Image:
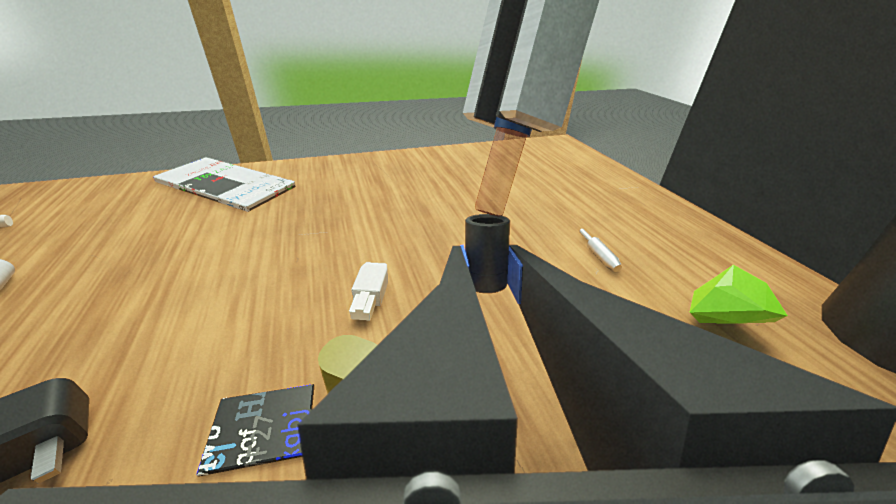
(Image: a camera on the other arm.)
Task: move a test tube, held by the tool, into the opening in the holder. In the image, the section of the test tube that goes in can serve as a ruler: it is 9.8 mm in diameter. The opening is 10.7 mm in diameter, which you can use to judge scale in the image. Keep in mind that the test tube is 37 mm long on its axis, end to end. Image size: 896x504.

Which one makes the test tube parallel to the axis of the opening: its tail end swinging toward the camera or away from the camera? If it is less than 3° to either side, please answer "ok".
Toward
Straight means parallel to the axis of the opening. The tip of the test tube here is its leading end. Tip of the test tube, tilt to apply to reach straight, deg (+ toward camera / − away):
-9°
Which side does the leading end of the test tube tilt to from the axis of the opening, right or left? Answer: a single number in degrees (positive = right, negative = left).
-15
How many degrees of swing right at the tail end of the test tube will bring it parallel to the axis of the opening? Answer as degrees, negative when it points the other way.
-15
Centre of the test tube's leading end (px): (488, 212)
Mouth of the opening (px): (487, 219)
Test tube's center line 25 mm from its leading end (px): (510, 136)
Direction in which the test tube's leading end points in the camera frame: [-0.26, 0.94, 0.21]
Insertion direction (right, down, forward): [0.01, 0.94, 0.34]
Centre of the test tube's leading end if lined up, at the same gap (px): (487, 212)
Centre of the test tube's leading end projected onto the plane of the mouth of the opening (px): (487, 219)
